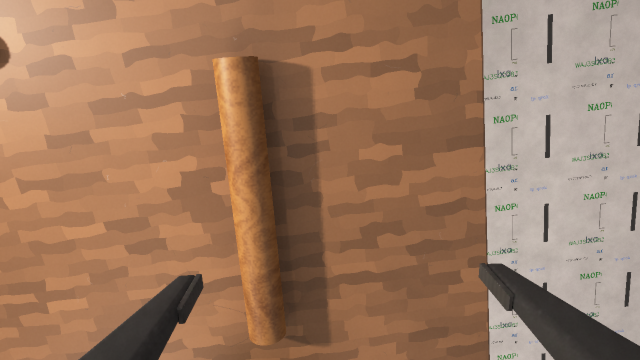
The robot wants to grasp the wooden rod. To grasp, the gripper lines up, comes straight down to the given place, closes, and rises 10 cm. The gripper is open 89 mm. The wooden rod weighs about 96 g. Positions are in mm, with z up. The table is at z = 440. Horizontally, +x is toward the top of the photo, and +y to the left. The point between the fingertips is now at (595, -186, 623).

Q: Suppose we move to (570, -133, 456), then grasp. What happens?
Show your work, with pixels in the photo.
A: Open fingertips: (195, 198) and (313, 194)
Their height above the table: 16 mm
Way in: clear.
The fingers overlap it by 14 mm from their tips.
Width at the pads: 29 mm
Once gripped, the pads press on it about 5° from head-on.
Weight: about 96 g
Center of mass: (253, 208), 10 mm horizontally from the middle of where it's gripped
The pads can hold that.
Answer: It's held firmly, and lifts cleanly.

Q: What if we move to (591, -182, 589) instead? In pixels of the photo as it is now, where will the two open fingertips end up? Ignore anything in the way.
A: (217, 246) and (434, 238)

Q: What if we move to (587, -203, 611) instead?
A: (262, 282) and (510, 273)
